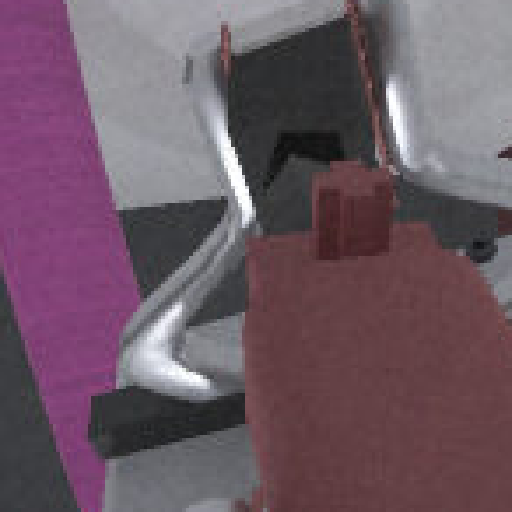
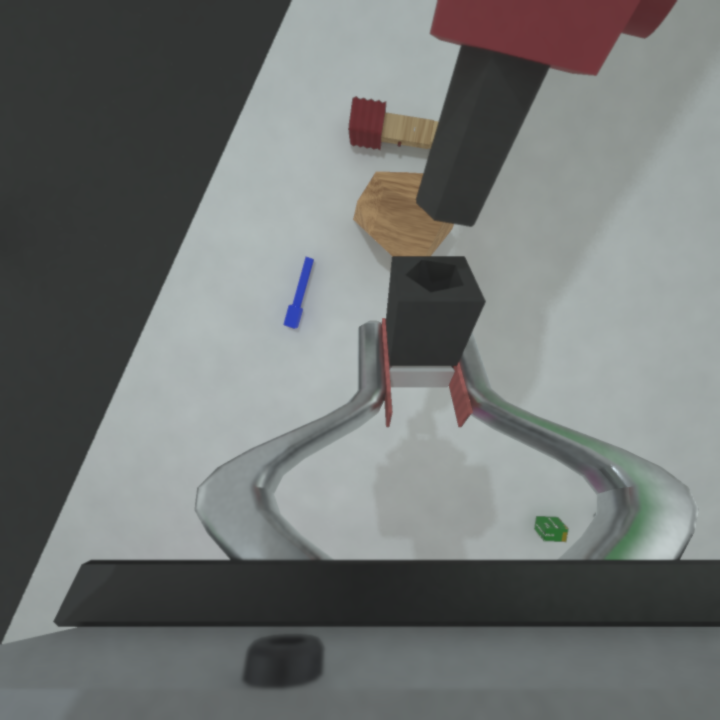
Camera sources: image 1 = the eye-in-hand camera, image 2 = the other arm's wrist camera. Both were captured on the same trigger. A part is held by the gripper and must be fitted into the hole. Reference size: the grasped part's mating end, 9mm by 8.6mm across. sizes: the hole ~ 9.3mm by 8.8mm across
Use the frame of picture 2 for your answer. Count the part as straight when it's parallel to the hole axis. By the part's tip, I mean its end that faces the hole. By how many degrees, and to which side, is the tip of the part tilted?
8.8° to the left
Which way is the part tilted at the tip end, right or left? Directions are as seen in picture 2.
Left
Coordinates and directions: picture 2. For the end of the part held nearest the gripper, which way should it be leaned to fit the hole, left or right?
left
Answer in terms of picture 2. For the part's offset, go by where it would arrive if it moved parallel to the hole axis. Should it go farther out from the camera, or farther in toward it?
Farther in toward the camera, 1.8 mm.
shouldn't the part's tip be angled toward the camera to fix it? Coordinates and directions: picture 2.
no
